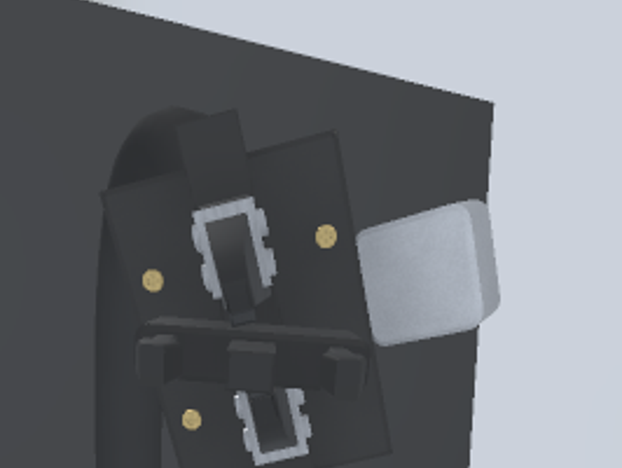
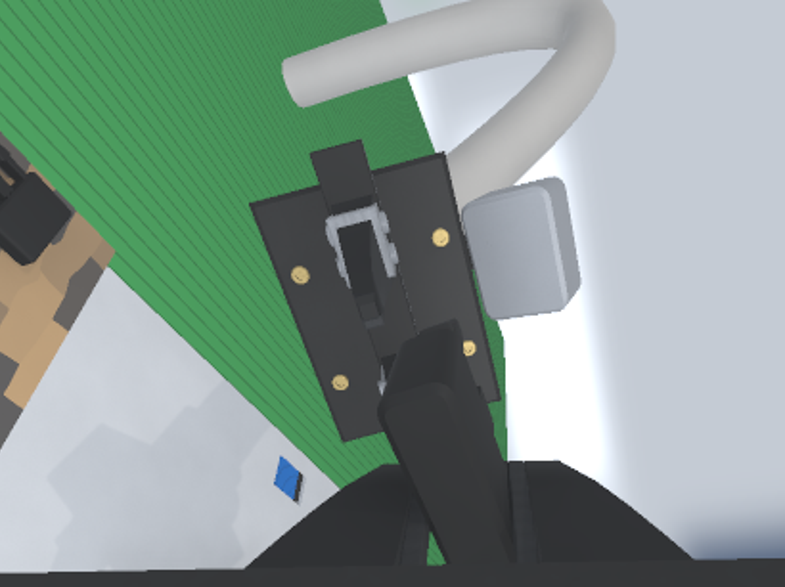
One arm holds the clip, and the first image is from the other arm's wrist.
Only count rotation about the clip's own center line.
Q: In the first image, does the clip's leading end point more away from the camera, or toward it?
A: Toward

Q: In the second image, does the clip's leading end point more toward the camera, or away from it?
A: Away

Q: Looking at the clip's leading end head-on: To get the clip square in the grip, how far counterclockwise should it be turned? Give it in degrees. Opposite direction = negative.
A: +17

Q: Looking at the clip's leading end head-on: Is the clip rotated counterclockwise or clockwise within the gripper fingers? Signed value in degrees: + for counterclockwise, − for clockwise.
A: -17

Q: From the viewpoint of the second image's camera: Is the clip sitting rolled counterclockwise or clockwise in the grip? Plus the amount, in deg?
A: 17° counterclockwise
